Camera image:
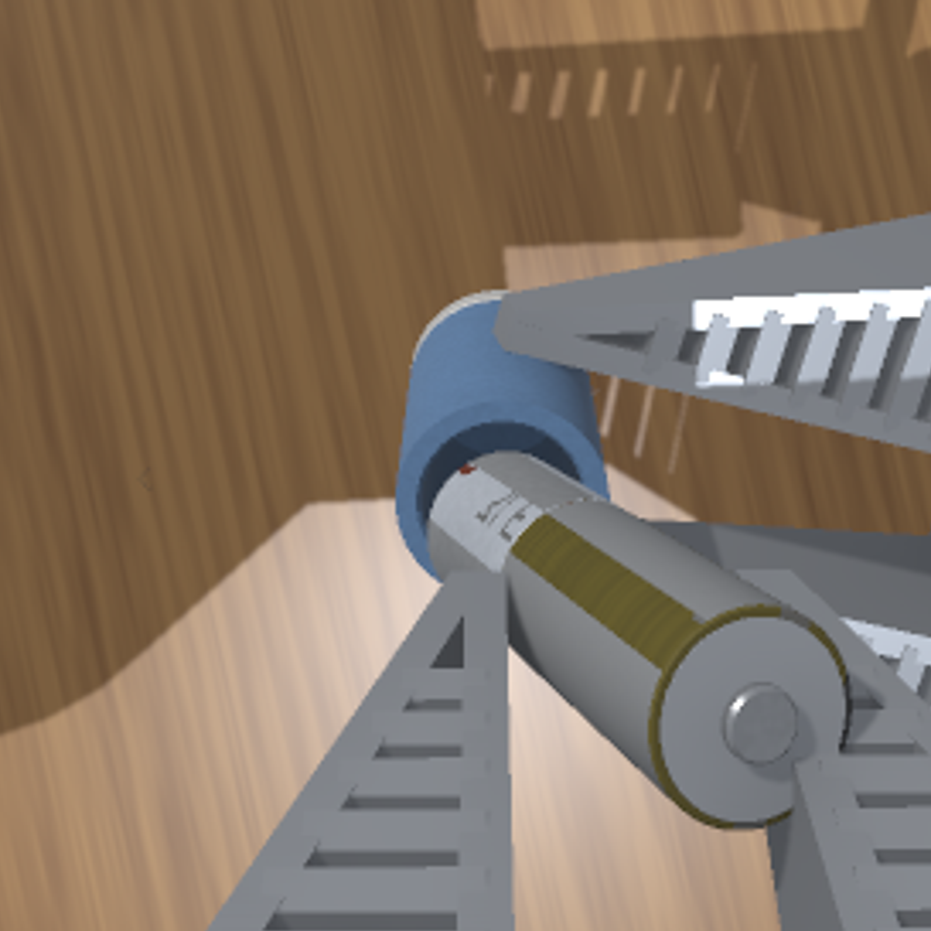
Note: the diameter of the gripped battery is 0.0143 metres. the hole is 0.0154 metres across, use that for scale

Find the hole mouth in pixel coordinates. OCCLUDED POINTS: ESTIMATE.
[502, 502]
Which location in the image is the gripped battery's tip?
[501, 529]
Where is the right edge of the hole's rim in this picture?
[584, 500]
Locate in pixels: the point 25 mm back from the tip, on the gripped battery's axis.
[604, 607]
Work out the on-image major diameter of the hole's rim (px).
163
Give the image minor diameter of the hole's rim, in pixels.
152
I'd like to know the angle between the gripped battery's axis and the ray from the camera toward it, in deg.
23
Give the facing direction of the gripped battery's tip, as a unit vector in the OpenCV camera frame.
[-0.31, -0.01, 0.95]
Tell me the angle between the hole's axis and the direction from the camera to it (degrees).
24
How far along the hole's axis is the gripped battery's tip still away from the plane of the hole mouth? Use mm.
4.6 mm
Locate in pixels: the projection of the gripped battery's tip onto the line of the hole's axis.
[503, 524]
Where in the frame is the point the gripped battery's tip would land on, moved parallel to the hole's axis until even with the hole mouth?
[500, 507]
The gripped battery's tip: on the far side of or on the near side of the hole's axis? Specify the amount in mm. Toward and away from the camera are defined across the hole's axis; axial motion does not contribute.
0.5 mm to the far side
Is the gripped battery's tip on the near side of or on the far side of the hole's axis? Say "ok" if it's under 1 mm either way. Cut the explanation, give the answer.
ok
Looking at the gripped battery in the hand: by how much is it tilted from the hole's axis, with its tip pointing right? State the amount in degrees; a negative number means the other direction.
-18
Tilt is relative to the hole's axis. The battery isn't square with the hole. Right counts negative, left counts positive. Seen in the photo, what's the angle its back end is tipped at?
-18°
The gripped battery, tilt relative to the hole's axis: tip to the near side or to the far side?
Far side
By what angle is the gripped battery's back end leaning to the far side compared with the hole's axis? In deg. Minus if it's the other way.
-10
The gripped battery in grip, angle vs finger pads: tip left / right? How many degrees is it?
18 degrees left
